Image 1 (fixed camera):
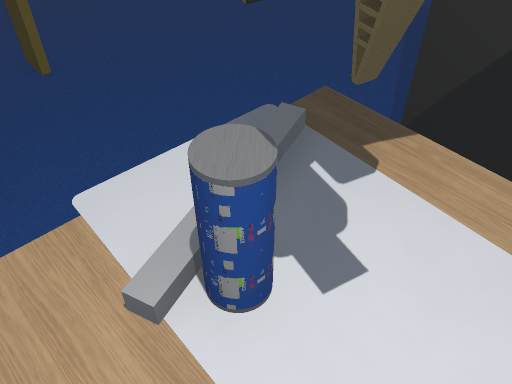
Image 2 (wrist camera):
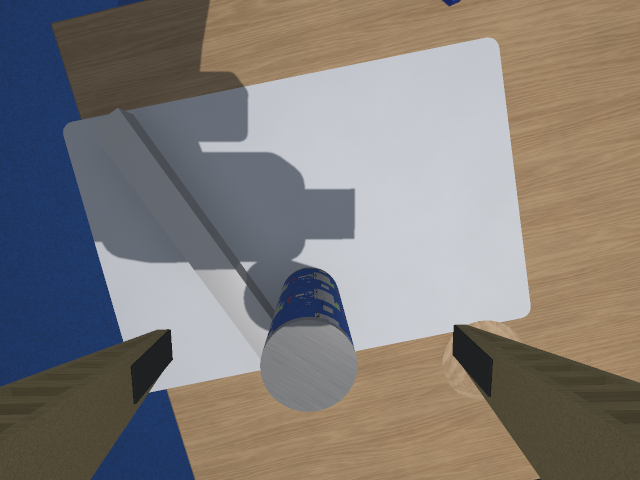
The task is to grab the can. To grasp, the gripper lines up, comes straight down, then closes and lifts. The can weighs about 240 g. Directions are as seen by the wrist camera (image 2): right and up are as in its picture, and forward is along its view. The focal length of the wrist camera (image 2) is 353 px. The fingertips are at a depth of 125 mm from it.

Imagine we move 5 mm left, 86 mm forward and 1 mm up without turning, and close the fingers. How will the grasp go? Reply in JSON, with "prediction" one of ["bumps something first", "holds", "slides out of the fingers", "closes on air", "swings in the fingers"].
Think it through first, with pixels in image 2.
Open fingertips: [224, 300] and [391, 298]
Their height above the table: 112 mm
Way in: clear.
The fingers overlap it by 22 mm from their tips.
They meet a corner or a slope.
That's too steep for friction to hold.
Answer: {"prediction": "slides out of the fingers"}

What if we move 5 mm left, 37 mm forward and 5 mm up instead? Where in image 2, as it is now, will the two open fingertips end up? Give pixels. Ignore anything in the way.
[195, 309] and [412, 306]

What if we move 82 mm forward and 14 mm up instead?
[230, 279] and [400, 276]

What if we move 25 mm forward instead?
[196, 327] and [430, 323]

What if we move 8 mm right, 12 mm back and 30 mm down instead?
[180, 448] and [489, 441]

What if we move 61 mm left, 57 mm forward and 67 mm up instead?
[98, 181] and [292, 179]

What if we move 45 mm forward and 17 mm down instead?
[211, 353] and [417, 349]

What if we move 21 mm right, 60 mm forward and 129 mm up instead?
[260, 61] and [449, 61]
